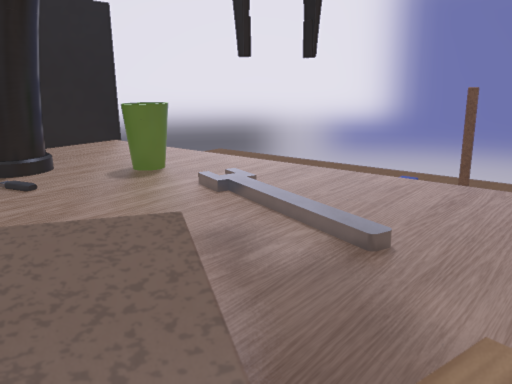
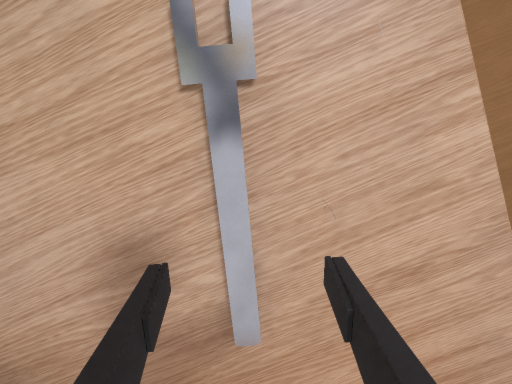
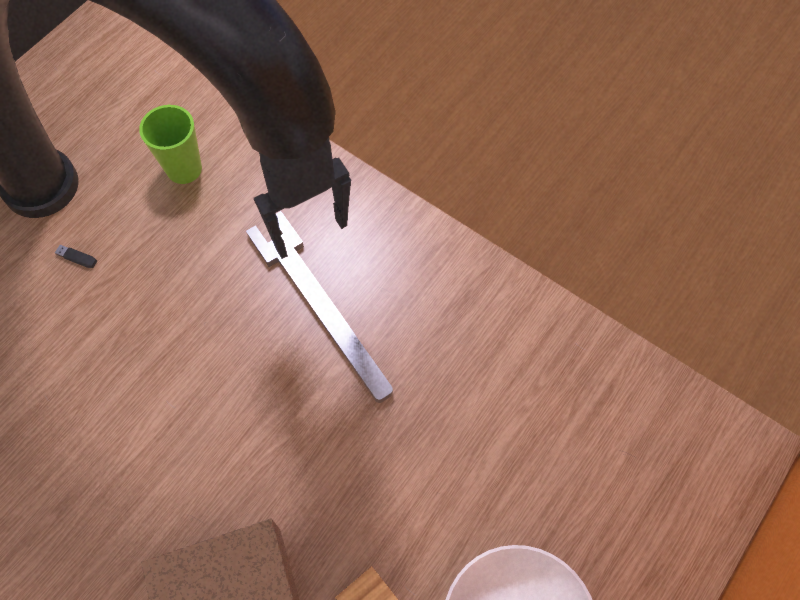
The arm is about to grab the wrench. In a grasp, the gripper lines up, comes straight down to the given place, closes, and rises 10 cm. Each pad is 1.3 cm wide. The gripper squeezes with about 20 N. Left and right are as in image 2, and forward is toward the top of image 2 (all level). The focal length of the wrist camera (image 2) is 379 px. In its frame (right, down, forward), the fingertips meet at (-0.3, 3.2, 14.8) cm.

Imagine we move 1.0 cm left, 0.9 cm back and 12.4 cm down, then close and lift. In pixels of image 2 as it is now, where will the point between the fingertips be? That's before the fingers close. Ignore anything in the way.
(229, 188)

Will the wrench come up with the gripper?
Yes

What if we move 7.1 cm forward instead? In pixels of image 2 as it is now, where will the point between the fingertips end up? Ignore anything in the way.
(245, 85)

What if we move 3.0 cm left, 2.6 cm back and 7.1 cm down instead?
(194, 246)

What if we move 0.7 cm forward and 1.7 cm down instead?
(246, 236)

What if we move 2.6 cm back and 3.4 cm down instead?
(246, 280)
